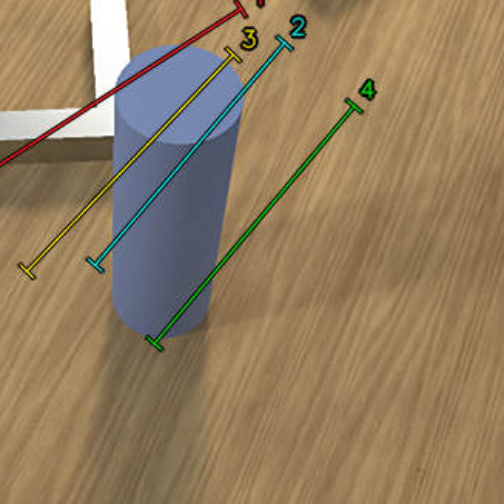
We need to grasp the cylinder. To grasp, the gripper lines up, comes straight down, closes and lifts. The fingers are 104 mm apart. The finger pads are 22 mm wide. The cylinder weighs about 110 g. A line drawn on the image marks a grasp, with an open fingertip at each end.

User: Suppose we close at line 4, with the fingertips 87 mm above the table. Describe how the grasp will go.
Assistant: The fingers miss it, and close on air.
